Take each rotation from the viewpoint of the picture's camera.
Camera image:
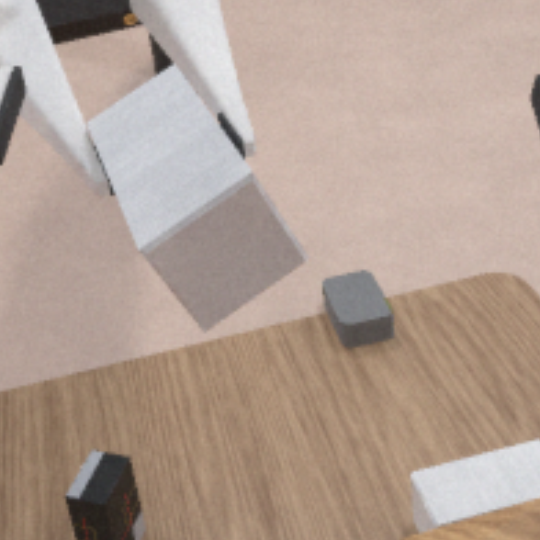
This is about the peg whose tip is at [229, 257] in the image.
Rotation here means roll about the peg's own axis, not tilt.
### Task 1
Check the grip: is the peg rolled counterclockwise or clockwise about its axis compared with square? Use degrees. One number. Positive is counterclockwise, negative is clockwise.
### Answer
23
